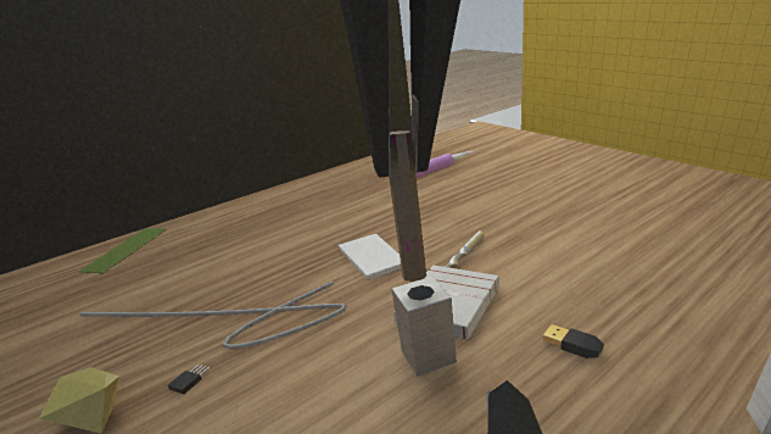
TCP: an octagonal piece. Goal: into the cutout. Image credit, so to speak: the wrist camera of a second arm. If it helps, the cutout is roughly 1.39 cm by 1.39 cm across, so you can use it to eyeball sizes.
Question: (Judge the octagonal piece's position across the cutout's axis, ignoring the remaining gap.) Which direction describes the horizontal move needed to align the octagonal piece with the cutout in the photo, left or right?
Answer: Right

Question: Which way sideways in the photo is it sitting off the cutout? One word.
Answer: left

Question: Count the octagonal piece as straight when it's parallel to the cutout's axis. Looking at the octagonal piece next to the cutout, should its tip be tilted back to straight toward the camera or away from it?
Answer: Its tip should be tilted back away from the camera.

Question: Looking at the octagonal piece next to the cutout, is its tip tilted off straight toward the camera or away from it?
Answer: Its tip is tilted off toward the camera.

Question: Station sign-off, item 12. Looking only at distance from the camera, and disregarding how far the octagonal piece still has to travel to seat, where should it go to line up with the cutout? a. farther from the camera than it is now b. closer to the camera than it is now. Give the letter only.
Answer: b

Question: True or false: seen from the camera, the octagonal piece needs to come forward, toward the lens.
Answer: True

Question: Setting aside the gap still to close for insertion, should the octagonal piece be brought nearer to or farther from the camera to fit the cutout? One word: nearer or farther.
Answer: nearer
